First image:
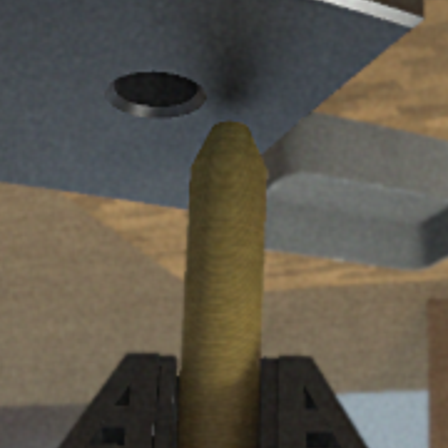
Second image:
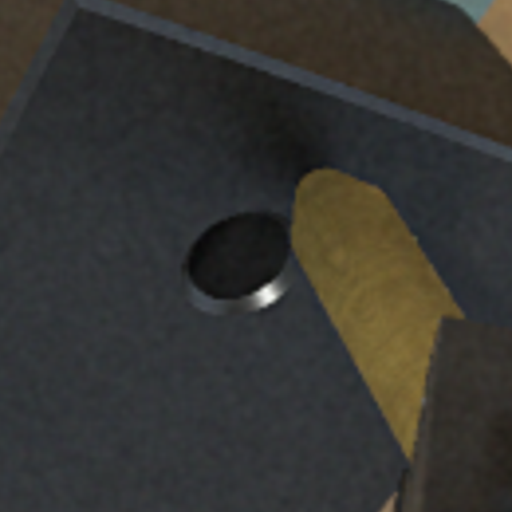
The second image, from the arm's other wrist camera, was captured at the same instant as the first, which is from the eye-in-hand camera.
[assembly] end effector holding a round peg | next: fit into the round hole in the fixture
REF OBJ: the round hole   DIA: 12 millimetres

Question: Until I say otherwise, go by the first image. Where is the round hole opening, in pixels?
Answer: (155, 95)
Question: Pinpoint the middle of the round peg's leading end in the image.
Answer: (230, 129)
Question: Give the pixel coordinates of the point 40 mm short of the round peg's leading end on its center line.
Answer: (219, 395)
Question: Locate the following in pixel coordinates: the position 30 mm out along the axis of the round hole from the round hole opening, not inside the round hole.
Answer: (145, 296)
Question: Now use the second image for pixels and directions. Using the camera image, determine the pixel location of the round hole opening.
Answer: (243, 264)
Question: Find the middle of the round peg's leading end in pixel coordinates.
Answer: (319, 189)
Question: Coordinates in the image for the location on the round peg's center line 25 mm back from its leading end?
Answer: (410, 342)
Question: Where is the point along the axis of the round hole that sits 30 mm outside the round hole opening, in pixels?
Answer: (341, 451)
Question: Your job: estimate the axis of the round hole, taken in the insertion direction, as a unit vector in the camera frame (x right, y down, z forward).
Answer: [-0.42, -0.69, 0.59]
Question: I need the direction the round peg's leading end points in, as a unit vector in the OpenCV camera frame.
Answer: [-0.41, -0.70, 0.58]
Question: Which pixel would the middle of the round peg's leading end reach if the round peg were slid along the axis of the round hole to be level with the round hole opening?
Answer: (313, 178)
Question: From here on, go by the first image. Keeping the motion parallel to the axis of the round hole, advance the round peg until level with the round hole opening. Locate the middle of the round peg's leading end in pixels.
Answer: (230, 117)
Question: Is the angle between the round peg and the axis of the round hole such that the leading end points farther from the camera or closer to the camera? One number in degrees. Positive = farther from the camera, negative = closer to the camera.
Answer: 0
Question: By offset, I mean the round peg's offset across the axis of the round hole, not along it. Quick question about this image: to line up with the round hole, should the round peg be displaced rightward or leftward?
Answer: It should be displaced leftward.
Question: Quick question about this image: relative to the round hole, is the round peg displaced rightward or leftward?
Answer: It's displaced rightward.
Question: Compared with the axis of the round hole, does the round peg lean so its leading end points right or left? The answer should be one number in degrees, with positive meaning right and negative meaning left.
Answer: 1
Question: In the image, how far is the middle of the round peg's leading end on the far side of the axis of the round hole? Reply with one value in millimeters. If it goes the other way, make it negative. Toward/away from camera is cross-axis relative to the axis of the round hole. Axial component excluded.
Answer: 6.0
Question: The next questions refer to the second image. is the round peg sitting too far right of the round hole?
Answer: yes
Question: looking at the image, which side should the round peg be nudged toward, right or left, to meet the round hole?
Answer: left
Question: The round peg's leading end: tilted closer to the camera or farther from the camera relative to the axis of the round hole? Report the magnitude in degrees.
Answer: closer, 1 deg
